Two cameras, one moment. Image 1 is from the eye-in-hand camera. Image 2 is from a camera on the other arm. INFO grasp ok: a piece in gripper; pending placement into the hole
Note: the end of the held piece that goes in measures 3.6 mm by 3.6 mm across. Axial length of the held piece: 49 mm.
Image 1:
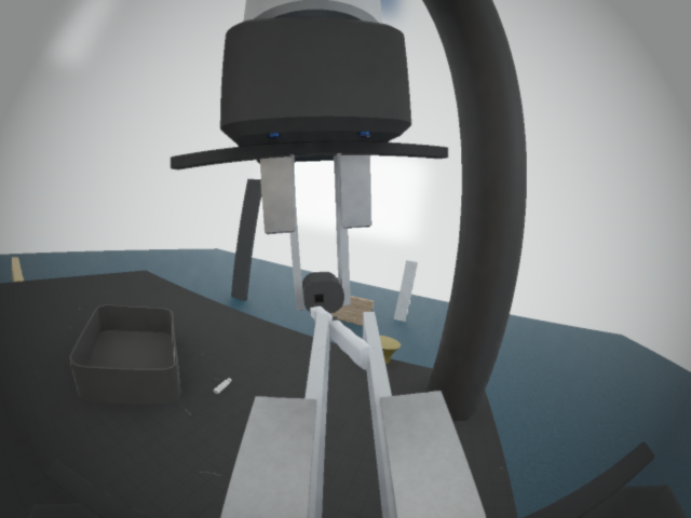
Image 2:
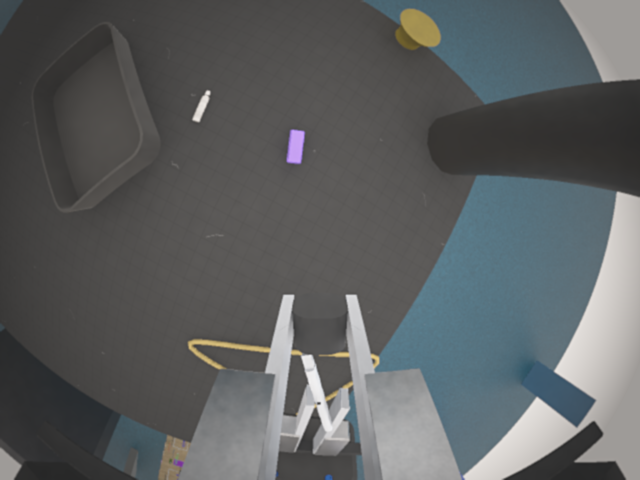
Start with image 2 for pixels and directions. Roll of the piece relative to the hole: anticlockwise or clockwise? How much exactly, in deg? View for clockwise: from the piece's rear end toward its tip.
Unclear from this view: probably between 5 degrees clockwise and 30 degrees anticlockwise. I'd look again from closer, or from another side.

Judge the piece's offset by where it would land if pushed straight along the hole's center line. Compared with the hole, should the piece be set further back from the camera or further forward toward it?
Further forward

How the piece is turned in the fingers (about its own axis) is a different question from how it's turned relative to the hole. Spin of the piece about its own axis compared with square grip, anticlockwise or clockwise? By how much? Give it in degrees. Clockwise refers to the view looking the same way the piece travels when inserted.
Unclear from this view: probably between 18 degrees clockwise and 16 degrees anticlockwise. I'd look again from closer, or from another side.

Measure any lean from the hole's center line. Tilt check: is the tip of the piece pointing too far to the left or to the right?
left

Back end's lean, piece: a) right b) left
a

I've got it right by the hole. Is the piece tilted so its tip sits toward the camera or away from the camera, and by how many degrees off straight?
Tip away from the camera, 8°
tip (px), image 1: (314, 311)
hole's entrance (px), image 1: (319, 298)
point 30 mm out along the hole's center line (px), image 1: (328, 328)
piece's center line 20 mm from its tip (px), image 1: (330, 325)
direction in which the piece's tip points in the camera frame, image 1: [-0.38, -0.08, 0.92]
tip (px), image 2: (306, 353)
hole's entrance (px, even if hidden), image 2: (313, 340)
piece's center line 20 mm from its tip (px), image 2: (316, 388)
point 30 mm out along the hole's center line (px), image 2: (314, 390)
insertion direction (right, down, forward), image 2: [0.00, -0.96, -0.29]
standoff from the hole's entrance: 8.4 mm
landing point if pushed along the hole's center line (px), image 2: (305, 337)
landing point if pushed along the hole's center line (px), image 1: (312, 303)

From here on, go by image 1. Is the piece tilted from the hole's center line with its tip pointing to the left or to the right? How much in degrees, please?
12 degrees left

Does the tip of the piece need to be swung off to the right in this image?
Yes.
